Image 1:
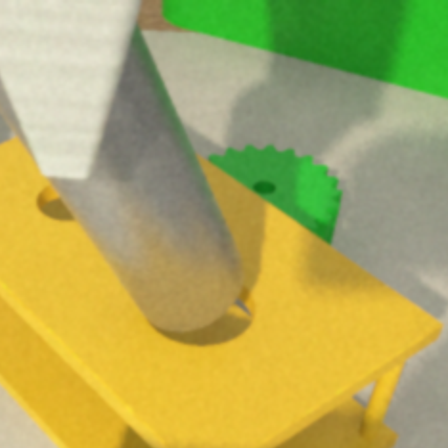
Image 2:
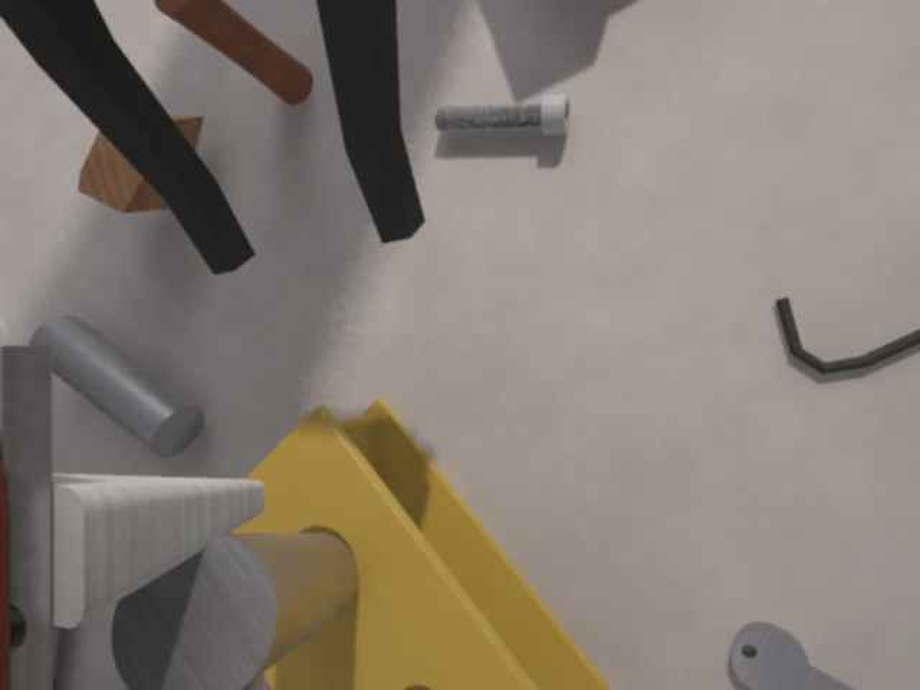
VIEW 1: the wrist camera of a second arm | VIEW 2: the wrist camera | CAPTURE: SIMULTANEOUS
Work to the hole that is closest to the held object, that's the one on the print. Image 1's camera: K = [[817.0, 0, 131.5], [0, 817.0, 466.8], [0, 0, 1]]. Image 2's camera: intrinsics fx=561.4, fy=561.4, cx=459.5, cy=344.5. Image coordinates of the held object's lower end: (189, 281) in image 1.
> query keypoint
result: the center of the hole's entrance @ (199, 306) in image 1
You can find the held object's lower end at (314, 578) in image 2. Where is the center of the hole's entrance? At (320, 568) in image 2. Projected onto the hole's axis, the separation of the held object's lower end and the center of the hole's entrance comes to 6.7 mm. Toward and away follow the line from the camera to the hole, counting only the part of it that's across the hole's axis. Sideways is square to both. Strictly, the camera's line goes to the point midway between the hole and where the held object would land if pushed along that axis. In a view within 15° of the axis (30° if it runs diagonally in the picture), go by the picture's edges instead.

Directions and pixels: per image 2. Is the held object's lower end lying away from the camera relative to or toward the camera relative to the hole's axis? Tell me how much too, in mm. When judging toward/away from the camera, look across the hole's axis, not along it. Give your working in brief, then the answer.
Image 2: tip at (314, 578), hole at (320, 568)
Image 1: tip at (189, 281), hole at (199, 306)
Let g be the gap along the axis, d the offset away from image 2's camera, and s the offset downward in image 2
s ≈ 1.6 mm
In image 2 it looks 2.5 mm out along the axis: 0.61 g + 0.79 d - 0.01 s = 2.5
In image 1 it looks -2.6 mm across the axis (right is positive): 0.83 d - 0.56 s = -2.6
Solving: g = 6.8 mm, d = -2.1 mm
Final answer: Toward, 2.1 mm

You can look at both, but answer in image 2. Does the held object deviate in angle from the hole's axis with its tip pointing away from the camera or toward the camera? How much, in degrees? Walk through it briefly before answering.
Tip at (314, 578)
50 mm back along its center line: (259, 597)
If it were straight, that would be at (173, 664)
The difference has a component of 85.4 px toward the camera
At about 3.91 px/mm, that's 85.4 / 3.91 = 21.8 mm
Its rear end leans asin(21.8 / 50) = 26° that way, so its tip points away from the camera
Final answer: Away, 26 deg

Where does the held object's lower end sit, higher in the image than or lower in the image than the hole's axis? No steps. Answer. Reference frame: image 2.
Lower

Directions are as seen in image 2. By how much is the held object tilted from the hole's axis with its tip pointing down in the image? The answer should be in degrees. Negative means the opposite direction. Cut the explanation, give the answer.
3
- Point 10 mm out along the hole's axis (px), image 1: (202, 271)
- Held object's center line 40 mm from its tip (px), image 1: (120, 160)
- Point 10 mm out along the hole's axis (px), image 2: (300, 579)
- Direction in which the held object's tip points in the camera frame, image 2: [-0.02, 0.32, 0.95]
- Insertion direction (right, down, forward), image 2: [0.33, 0.04, 0.94]
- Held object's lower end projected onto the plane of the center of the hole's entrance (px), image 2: (327, 570)
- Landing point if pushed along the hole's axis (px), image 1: (187, 304)
